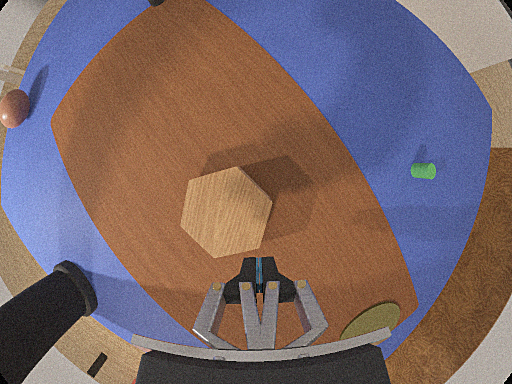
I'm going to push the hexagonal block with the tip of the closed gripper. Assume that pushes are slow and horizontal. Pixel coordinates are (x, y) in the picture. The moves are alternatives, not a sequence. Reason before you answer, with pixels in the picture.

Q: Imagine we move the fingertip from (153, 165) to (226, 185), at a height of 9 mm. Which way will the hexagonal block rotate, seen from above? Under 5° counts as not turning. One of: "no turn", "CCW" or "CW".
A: Center of mass: (226, 211)
Looking along the push, its line passes 20 mm left of the center of mass.
Pushing on the left turns it clockwise.
Answer: CW

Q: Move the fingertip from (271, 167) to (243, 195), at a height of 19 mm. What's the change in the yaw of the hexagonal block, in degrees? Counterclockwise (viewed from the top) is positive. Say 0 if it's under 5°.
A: Center of mass: (226, 211)
The line of the push goes through the center of mass.
That leaves almost no lever to turn it.
Answer: 0

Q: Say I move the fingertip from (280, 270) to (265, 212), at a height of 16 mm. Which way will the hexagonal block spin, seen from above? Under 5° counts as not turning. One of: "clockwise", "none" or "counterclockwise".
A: Center of mass: (226, 211)
Looking along the push, its line passes 30 mm right of the center of mass.
Pushing on the right turns it counterclockwise.
Answer: counterclockwise

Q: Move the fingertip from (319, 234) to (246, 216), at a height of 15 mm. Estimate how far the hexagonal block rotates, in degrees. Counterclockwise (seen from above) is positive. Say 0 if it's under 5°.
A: Center of mass: (226, 211)
Looking along the push, its line passes 1 mm right of the center of mass.
That leaves almost no lever to turn it.
Answer: 0
